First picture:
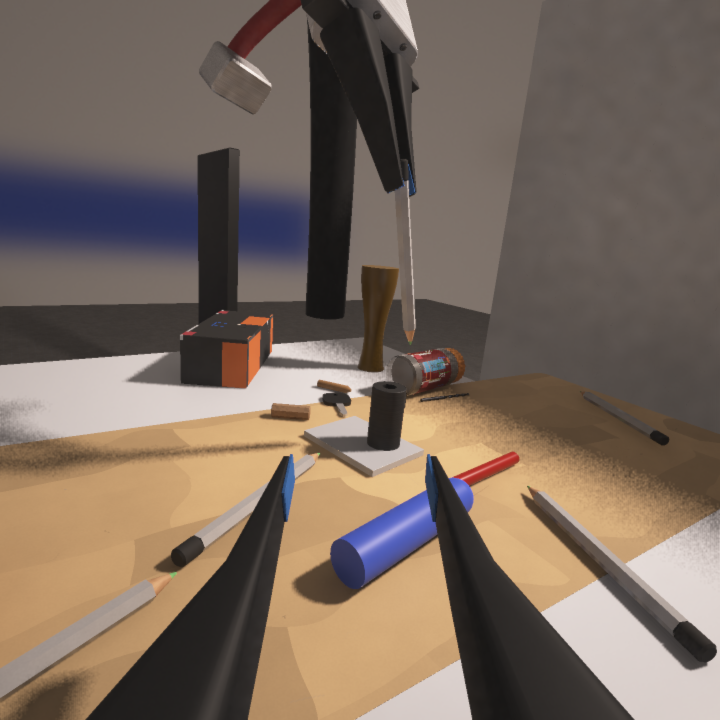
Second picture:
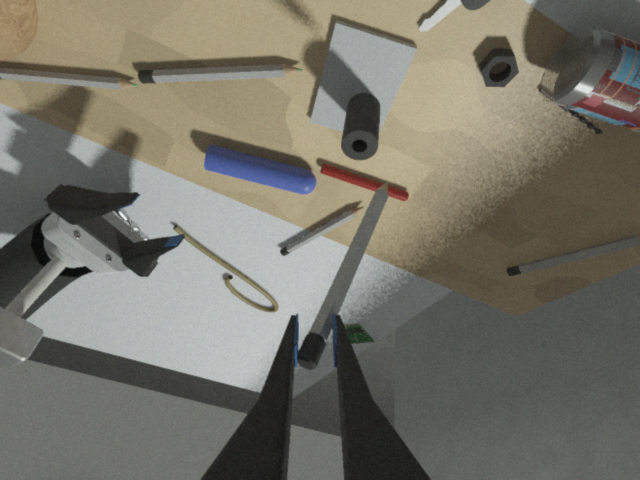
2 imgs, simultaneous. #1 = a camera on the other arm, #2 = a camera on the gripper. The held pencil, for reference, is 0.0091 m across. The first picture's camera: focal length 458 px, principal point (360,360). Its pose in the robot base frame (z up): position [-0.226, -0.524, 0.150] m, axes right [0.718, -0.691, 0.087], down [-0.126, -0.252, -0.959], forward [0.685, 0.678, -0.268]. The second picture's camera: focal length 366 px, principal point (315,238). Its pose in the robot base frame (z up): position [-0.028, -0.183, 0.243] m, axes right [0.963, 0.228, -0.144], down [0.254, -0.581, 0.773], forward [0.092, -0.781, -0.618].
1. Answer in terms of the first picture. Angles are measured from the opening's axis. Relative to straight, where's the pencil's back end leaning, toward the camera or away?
It's leaning toward the camera.

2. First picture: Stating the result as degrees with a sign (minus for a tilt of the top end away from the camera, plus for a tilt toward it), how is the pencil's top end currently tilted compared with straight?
+11.5°

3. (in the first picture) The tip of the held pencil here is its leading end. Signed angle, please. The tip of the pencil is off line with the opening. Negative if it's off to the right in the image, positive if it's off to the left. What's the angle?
-9.3°

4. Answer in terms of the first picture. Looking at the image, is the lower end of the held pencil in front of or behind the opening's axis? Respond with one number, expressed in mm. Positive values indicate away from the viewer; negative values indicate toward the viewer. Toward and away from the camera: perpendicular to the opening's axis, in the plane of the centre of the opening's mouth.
+15.5

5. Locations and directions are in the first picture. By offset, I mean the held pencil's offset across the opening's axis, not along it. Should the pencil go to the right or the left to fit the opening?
It should go to the left.

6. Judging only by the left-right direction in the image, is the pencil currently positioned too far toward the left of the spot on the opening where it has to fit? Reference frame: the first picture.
No

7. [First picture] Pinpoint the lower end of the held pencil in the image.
(410,344)

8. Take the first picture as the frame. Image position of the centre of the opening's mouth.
(389,386)

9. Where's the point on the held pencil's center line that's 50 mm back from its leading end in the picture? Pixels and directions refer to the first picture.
(406,276)

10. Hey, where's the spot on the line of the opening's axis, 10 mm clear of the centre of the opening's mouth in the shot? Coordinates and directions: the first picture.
(391,373)

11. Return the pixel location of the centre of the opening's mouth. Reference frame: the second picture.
(359,146)

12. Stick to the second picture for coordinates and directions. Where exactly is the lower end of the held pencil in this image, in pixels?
(387,182)

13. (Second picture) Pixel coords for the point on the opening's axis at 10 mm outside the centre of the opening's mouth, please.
(358,155)

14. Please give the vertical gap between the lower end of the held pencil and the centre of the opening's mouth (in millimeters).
27.8 mm

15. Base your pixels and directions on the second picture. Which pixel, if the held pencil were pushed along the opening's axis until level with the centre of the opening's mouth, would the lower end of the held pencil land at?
(388,152)

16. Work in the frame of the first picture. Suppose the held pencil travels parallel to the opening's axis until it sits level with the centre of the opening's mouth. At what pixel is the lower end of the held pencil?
(405,381)
